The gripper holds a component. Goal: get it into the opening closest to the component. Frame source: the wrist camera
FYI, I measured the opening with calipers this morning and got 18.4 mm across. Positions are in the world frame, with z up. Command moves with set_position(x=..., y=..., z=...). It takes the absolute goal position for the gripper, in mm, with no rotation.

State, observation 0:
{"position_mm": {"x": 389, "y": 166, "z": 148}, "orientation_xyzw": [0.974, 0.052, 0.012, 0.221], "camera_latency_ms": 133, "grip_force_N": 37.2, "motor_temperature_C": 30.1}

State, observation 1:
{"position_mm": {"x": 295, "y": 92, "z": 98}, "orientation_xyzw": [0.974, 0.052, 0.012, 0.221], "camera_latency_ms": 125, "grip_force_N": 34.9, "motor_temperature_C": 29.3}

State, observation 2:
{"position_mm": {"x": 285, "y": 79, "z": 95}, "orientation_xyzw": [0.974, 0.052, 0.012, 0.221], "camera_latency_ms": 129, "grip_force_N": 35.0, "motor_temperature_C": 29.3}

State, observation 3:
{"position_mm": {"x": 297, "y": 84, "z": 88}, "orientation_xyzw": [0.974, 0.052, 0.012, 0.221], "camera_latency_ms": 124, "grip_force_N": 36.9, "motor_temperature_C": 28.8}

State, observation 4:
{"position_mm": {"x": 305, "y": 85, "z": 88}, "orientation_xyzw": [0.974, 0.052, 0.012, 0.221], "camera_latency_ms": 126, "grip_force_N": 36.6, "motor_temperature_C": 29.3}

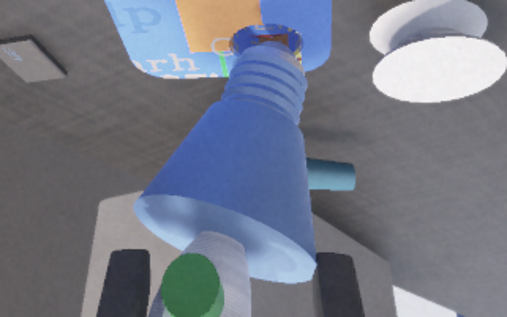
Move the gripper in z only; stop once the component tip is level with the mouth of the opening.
set_position(x=305, y=85, z=87)
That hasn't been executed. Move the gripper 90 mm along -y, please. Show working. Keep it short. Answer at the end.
Now at {"x": 305, "y": 85, "z": 88}
Move by {"x": 0, "y": -90, "z": 0}
x: 305 + 0 = 305
y: 85 - 90 = -5
z: 88 + 0 = 88
Answer: set_position(x=305, y=-5, z=88)
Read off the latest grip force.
36.6 N
